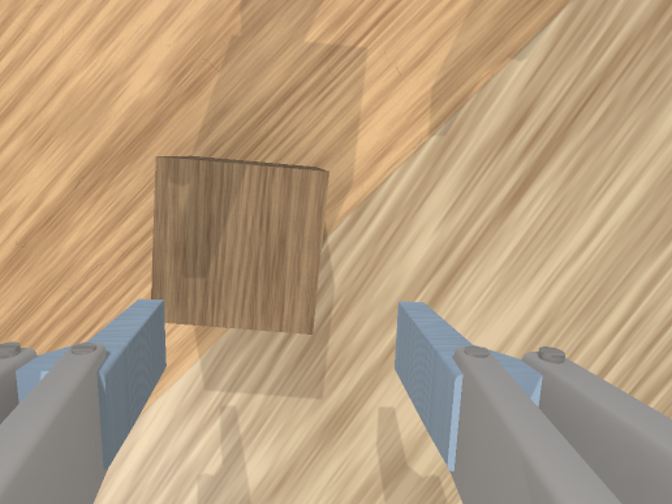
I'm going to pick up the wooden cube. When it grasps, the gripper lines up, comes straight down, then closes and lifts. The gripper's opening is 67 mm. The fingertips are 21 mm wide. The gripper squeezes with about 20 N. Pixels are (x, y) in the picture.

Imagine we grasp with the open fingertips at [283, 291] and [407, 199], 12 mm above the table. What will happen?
A finger hits the wooden cube on the way in.
